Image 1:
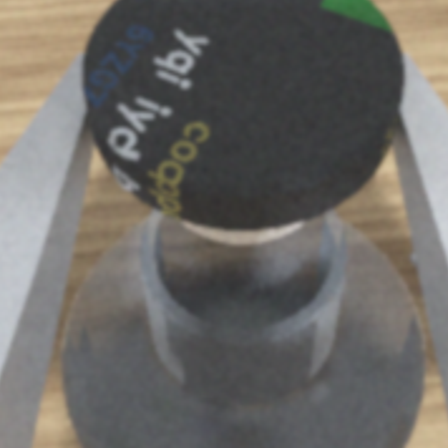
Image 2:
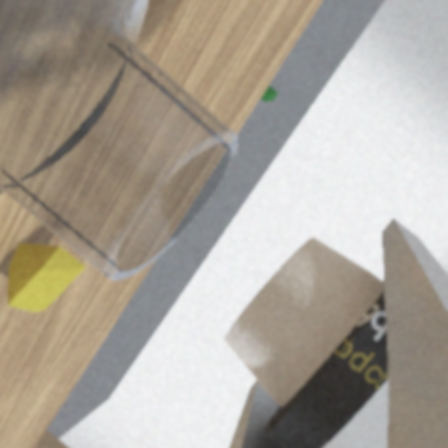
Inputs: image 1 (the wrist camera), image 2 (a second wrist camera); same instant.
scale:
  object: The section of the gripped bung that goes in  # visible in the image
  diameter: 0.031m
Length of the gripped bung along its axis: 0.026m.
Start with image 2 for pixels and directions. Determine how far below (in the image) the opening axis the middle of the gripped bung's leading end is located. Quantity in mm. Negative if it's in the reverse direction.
-0.1

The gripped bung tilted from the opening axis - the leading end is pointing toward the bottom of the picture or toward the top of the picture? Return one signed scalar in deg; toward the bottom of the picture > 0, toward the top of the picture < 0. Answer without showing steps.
0

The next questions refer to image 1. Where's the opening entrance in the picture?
(243, 244)

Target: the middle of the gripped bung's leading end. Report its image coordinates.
(242, 169)

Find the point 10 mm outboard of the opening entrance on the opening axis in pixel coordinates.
(243, 213)

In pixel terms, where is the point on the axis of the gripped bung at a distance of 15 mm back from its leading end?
(243, 109)

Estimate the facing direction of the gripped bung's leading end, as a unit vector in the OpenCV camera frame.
[0.00, 0.66, 0.76]

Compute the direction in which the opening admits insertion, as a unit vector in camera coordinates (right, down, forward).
[0.00, 0.66, 0.76]

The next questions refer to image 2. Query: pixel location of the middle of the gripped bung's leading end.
(269, 288)

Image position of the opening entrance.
(175, 208)

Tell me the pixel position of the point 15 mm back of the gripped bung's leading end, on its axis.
(328, 339)

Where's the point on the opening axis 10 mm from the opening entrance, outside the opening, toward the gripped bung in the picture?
(217, 244)

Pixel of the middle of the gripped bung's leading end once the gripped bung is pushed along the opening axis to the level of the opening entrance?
(176, 208)

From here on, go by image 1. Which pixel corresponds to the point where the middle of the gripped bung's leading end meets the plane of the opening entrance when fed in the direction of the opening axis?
(242, 244)
